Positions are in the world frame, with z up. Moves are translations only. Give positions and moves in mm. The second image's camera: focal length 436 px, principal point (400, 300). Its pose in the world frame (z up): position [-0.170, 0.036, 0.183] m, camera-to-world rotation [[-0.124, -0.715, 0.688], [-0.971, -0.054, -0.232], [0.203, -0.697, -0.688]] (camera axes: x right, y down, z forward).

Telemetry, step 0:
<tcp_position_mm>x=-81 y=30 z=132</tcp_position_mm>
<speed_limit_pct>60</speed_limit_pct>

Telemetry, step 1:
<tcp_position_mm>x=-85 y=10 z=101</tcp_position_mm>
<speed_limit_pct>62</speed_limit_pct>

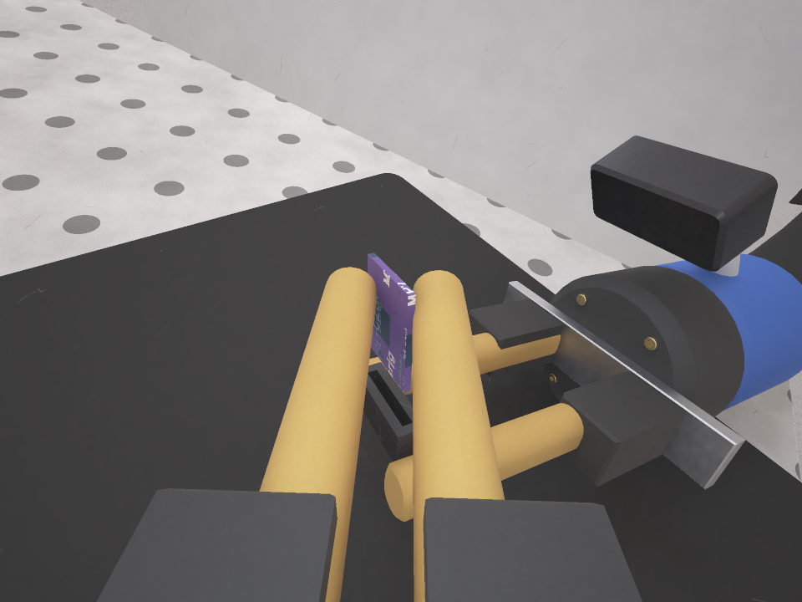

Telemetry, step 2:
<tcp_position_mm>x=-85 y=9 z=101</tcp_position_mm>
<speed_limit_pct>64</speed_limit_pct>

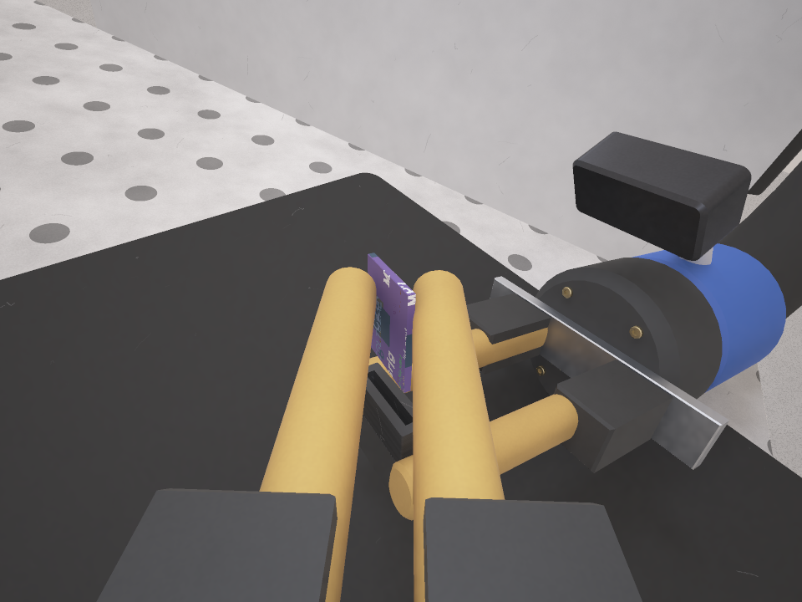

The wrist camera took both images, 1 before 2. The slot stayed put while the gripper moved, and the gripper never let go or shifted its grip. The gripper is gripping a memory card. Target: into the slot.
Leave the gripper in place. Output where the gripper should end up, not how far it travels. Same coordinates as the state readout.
x=-85 y=9 z=101

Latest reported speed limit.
64%

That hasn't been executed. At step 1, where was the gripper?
x=-85 y=10 z=101
